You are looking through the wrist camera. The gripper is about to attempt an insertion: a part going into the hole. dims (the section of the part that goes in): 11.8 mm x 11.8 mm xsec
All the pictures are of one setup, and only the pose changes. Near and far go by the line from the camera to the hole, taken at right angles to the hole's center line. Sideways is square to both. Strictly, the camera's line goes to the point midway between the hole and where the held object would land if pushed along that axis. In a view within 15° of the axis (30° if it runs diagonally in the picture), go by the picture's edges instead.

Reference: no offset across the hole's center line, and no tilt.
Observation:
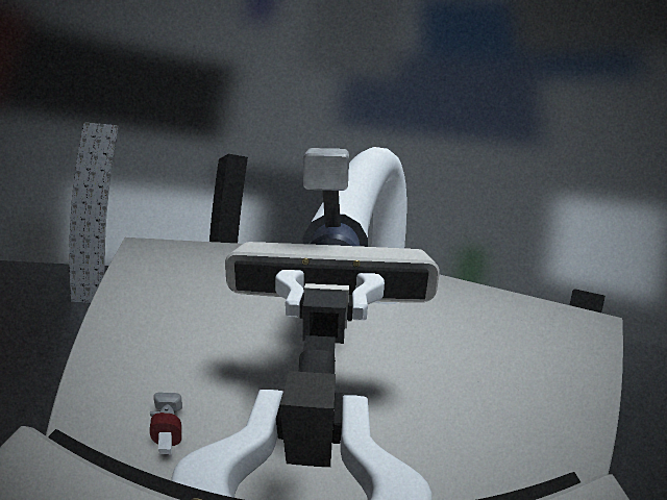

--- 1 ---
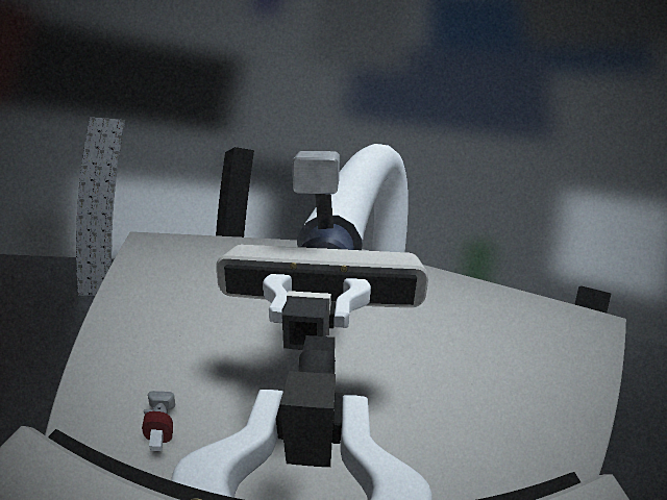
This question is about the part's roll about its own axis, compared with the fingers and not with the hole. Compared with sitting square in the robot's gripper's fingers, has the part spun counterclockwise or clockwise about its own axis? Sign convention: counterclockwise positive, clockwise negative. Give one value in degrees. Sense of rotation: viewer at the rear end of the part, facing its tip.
0.0
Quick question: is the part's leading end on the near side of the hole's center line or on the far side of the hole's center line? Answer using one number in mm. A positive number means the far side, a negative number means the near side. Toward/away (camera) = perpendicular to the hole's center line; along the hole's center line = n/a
-7.7
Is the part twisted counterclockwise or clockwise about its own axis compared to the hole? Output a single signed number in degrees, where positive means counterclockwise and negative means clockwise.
0.0
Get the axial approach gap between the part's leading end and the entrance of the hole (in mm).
18.9 mm

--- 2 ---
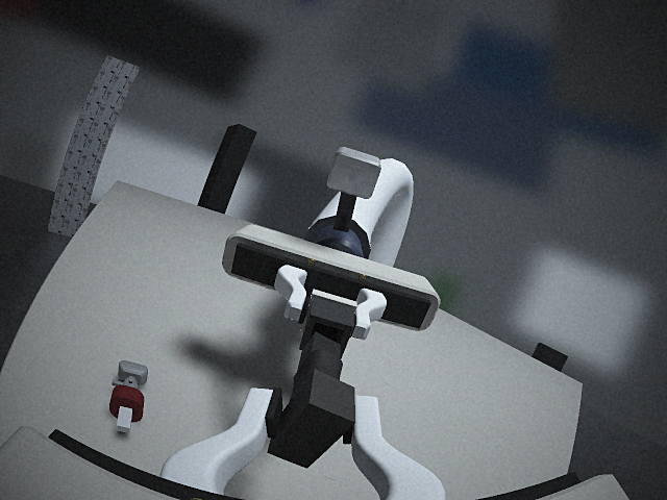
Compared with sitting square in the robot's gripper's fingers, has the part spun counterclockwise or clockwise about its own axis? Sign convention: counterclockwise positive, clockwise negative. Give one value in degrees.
-28.5
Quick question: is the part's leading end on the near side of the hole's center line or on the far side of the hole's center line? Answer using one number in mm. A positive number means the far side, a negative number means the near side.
-1.6
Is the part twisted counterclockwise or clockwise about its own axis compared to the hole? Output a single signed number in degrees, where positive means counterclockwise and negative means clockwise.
-13.4
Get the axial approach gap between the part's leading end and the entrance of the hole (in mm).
10.0 mm

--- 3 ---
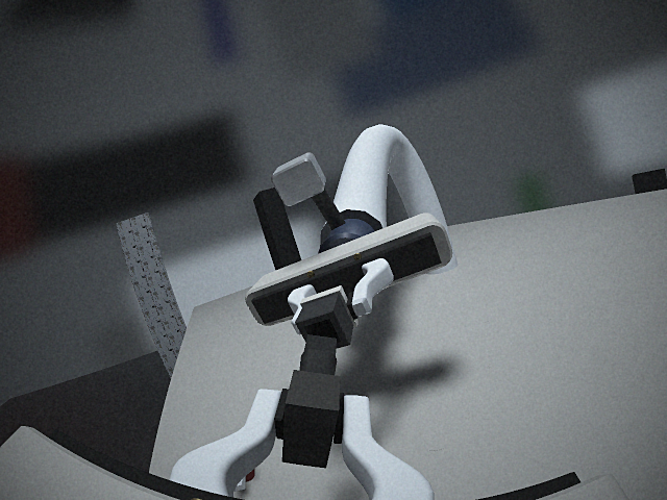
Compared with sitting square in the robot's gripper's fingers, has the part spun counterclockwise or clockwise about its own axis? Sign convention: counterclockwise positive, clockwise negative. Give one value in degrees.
-5.5
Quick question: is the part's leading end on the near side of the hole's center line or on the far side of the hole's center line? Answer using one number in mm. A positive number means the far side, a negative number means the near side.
-4.5
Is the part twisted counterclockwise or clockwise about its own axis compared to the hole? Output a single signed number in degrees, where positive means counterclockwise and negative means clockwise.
-31.5
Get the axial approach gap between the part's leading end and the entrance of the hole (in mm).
16.3 mm

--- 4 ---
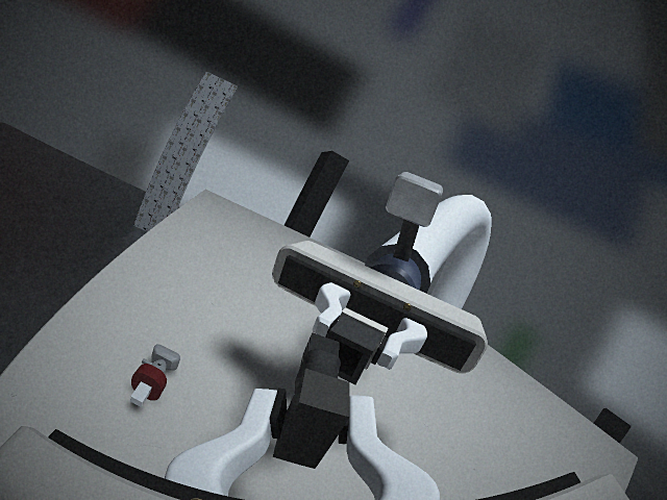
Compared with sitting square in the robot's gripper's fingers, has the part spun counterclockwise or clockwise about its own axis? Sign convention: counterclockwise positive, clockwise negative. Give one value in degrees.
-19.1
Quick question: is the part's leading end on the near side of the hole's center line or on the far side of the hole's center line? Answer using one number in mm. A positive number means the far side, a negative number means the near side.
-0.4
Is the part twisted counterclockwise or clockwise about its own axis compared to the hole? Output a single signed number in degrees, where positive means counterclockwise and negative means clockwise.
-1.2
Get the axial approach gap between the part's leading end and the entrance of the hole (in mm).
4.4 mm
